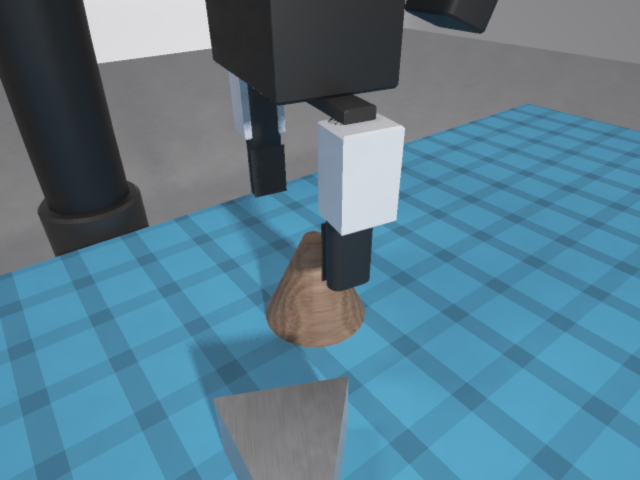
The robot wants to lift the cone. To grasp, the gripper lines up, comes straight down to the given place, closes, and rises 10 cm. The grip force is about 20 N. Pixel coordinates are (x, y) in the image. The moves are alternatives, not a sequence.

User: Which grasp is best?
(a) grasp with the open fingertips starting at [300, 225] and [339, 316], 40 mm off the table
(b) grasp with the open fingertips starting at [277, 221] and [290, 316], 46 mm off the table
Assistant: (a)

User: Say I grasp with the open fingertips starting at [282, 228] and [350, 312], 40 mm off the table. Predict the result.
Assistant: It's held firmly, and lifts cleanly.

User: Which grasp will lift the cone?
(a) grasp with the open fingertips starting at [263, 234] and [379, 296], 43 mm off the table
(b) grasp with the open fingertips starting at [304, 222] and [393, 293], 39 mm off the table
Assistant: (a)

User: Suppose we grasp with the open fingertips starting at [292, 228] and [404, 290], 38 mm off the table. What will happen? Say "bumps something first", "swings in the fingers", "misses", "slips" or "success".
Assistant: slips

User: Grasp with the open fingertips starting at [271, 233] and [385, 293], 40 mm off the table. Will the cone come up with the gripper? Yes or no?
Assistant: Yes

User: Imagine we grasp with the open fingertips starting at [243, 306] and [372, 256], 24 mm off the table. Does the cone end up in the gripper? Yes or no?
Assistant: Yes
